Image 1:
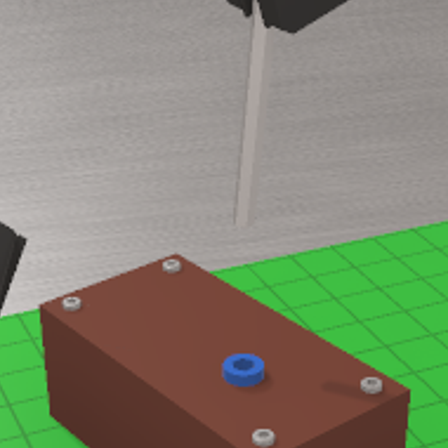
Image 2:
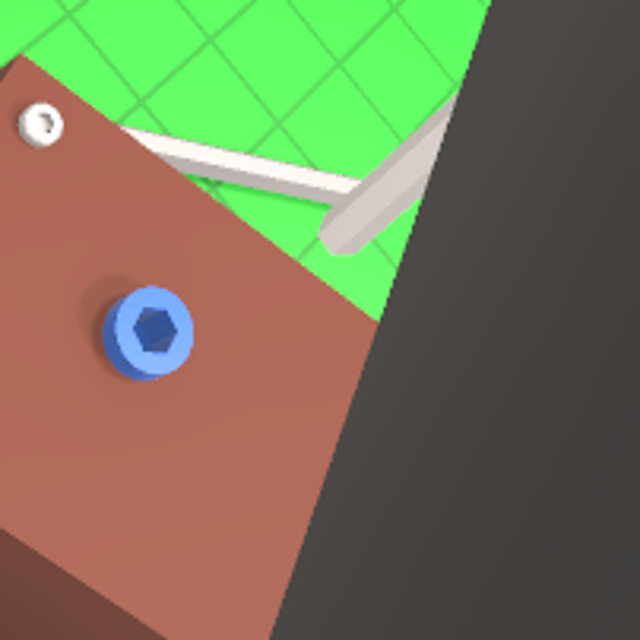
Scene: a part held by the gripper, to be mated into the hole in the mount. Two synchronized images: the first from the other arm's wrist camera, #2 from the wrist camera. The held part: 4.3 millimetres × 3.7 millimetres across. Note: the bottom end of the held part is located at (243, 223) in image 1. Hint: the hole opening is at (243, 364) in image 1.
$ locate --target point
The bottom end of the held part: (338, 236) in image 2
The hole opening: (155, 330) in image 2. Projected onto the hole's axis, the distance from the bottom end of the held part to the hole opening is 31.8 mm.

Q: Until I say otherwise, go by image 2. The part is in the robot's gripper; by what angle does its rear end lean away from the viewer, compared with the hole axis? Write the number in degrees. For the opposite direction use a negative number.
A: -4

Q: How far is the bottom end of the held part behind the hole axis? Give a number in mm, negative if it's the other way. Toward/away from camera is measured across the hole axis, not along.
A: 0.1

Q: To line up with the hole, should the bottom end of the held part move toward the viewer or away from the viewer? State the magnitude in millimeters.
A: 0.1 mm toward

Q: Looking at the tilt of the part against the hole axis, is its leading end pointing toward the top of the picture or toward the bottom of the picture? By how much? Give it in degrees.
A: 9° down
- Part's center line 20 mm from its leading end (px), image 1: (252, 130)
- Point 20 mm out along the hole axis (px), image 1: (243, 278)
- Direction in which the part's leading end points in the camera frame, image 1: [-0.04, 0.75, 0.66]
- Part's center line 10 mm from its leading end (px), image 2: (391, 188)
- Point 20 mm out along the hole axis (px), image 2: (264, 275)
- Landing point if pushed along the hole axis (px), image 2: (155, 328)
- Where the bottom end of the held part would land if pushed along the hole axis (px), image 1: (243, 365)
